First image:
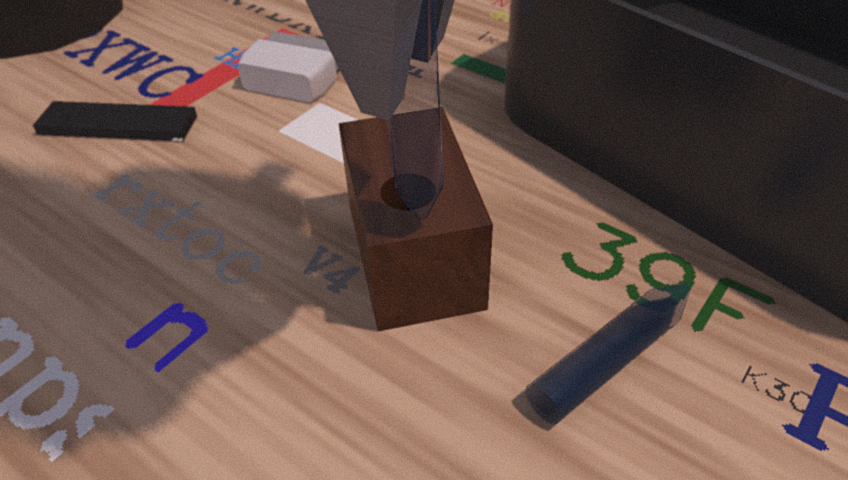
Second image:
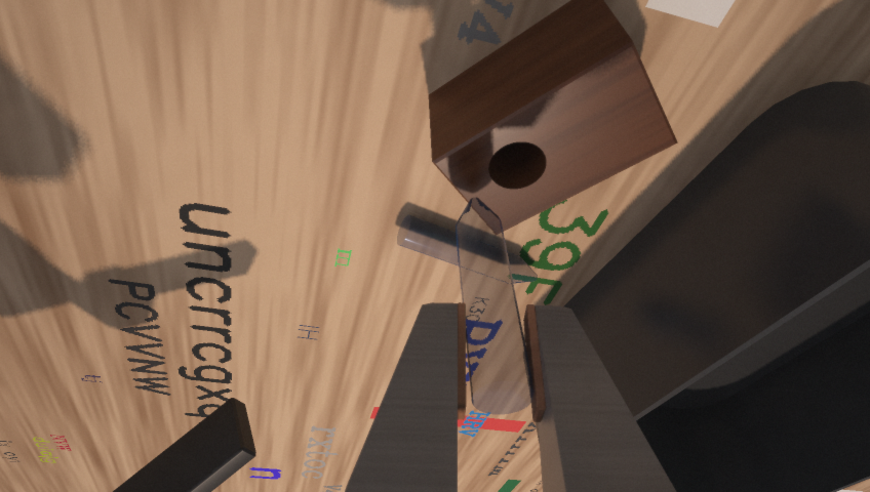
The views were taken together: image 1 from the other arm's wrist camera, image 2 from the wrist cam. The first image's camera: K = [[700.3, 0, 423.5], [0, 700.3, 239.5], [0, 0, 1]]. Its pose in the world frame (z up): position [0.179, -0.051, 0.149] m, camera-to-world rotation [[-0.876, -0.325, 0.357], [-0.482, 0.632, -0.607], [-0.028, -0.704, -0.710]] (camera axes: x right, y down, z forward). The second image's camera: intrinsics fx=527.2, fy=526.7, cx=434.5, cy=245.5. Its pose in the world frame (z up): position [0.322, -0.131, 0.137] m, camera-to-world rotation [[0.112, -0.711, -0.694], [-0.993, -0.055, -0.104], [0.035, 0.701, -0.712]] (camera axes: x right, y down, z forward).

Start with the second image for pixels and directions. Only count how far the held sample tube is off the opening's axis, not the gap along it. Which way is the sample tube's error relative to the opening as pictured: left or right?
Left
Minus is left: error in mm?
-11.8 mm
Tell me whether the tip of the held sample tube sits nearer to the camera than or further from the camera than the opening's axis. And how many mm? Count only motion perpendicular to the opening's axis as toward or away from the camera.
5.6 mm further
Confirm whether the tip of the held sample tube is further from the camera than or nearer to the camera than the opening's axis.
further
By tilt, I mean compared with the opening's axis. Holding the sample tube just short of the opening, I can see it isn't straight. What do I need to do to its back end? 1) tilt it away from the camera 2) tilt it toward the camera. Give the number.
1
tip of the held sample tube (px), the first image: (422, 216)
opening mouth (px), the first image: (408, 191)
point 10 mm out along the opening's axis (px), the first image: (406, 160)
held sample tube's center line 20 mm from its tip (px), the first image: (416, 147)
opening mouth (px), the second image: (517, 166)
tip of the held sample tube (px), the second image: (474, 201)
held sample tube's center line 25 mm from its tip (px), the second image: (485, 273)
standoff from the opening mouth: 3.2 mm
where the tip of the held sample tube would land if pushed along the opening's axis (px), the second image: (473, 193)
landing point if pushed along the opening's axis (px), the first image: (422, 225)
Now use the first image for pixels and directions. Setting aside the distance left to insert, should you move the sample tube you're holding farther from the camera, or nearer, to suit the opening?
Farther
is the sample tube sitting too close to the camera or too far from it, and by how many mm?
too close to the camera, 12.7 mm
